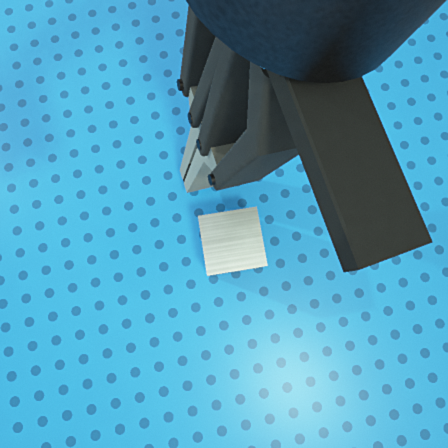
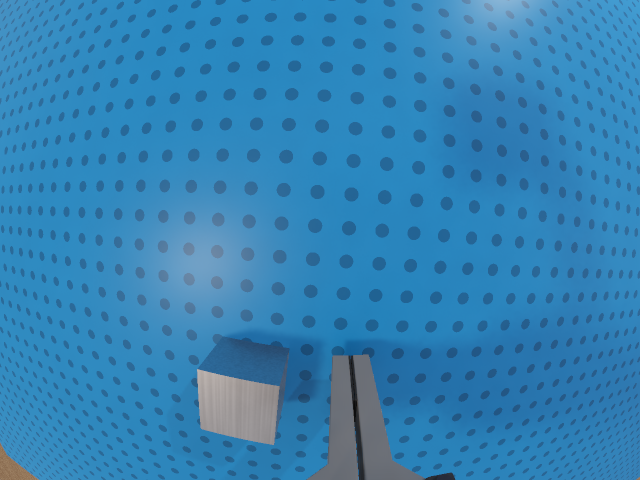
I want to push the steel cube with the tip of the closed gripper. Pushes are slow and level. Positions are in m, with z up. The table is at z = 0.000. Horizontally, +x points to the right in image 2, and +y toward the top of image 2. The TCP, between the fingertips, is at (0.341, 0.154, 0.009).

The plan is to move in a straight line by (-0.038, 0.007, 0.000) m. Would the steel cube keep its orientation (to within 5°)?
No.

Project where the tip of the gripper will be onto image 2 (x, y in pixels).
(255, 353)

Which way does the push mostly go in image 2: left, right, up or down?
left

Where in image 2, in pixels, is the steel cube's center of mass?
(245, 389)

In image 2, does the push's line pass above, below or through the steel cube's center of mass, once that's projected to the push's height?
Above it
